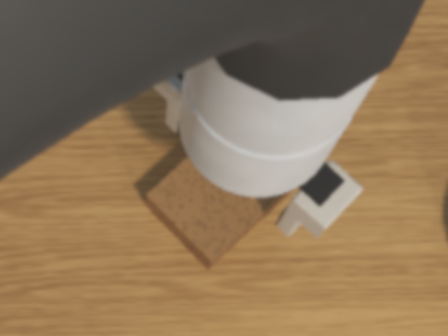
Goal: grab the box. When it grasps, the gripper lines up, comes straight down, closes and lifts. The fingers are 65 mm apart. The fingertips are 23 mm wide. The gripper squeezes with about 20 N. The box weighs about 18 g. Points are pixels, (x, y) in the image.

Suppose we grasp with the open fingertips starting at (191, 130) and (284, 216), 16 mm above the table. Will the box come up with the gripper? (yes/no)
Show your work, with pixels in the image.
Way in: clear.
The fingers overlap it by 9 mm from their tips.
Width at the pads: 47 mm
Once gripped, the pads press on it head-on.
Weight: about 18 g
Center of mass: (221, 192), 12 mm horizontally from the middle of where it's gripped
The pads can hold that.
Answer: yes
